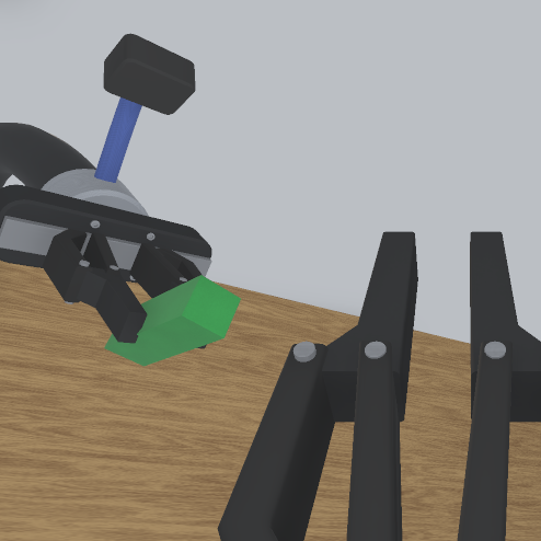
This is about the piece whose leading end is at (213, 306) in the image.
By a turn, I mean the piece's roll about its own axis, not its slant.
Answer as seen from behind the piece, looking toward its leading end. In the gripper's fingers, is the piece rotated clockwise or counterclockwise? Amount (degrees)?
counterclockwise, 22.3°
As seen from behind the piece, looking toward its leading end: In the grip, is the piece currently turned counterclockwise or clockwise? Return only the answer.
counterclockwise
